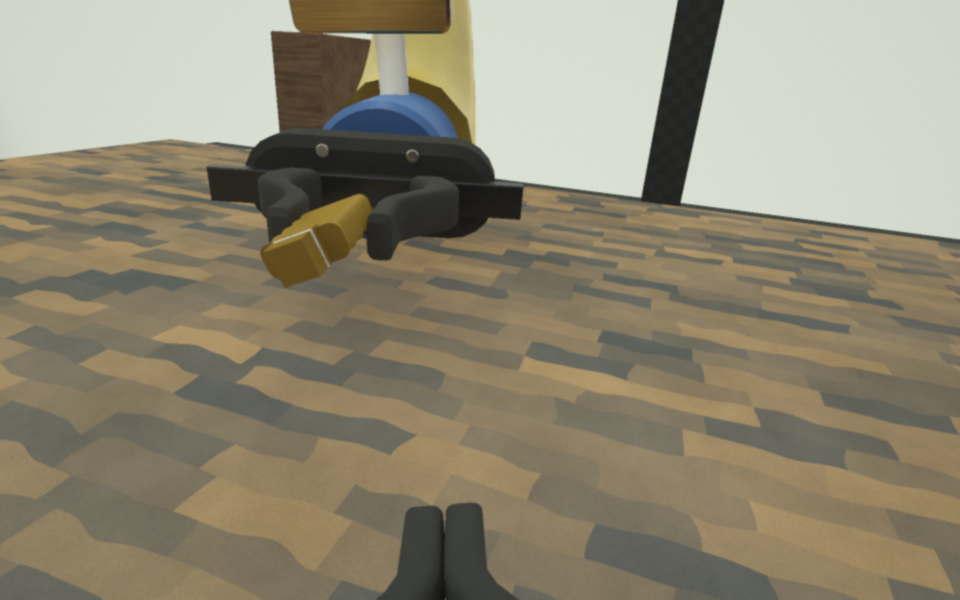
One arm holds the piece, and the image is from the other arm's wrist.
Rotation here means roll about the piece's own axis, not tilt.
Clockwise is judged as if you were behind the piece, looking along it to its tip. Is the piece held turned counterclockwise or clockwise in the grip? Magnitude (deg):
23.2 degrees clockwise
